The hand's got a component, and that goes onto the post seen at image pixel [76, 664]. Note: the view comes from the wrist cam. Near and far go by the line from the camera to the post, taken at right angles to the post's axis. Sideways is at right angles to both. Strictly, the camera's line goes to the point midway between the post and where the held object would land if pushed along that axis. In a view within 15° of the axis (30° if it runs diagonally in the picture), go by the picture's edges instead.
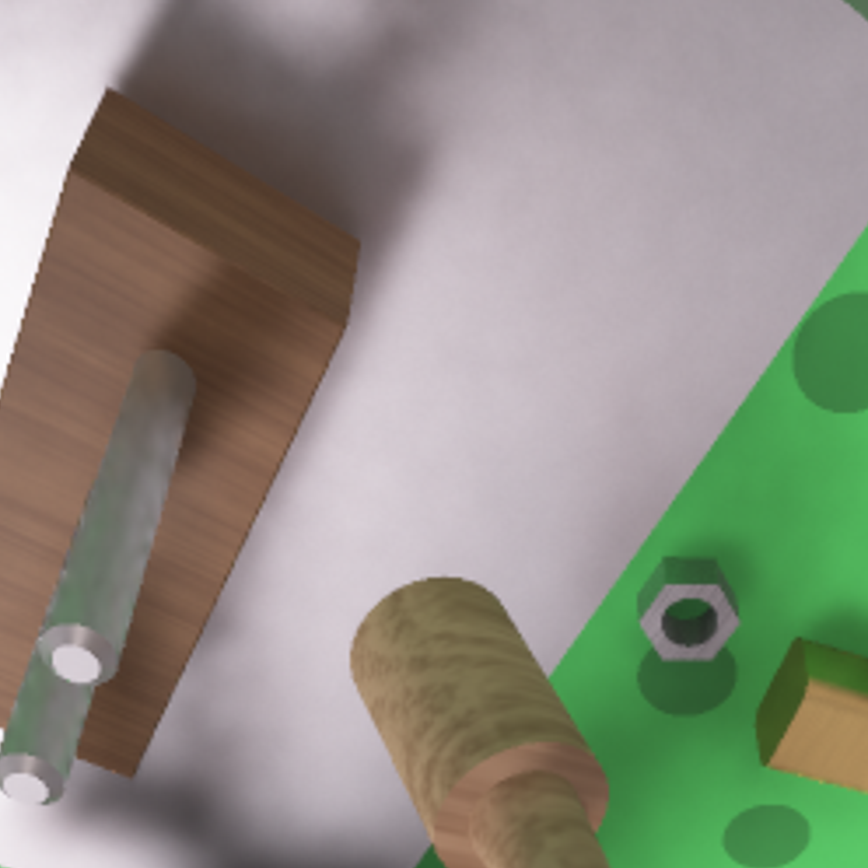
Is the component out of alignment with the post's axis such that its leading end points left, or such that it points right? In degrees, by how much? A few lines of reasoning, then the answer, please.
Leading end at (431, 649)
20 mm back along its center line: (507, 787)
If it were straight, that would be at (422, 794)
The difference has a component of 80.7 px right
At about 11.88 px/mm, that's 80.7 / 11.88 = 6.8 mm
Its rear end leans asin(6.8 / 20) = 20° that way, so its leading end points left
=> left, 20°
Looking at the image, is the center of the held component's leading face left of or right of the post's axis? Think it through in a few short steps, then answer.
Leading end at (431, 649), post at (76, 664)
Gap along the axis ≈ 6.1 mm
Pushed straight on, it lands at (434, 610)
Its miss has a component of 342.3 px right
Scale that way ≈ 11.1 px/mm
Offset = 342.3 / 11.1 = 30.8 mm
=> right
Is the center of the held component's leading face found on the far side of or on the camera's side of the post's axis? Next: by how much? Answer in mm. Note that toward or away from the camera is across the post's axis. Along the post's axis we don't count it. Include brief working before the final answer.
Leading end at (431, 649), post at (76, 664)
Gap along the axis ≈ 6.1 mm
Pushed straight on, it lands at (434, 610)
Its miss has a component of 144.5 px towards the camera
Scale that way ≈ 8.45 px/mm
Offset = 144.5 / 8.45 = 17.1 mm
=> camera's side, 17.1 mm
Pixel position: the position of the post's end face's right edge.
(100, 670)
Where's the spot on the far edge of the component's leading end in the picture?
(414, 718)
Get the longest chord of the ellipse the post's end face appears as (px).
50 px
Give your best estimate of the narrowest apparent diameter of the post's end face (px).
34 px
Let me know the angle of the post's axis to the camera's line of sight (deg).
40°
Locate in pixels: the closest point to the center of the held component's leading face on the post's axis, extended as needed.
(63, 704)
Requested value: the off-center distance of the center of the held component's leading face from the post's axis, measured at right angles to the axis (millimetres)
35.3 mm
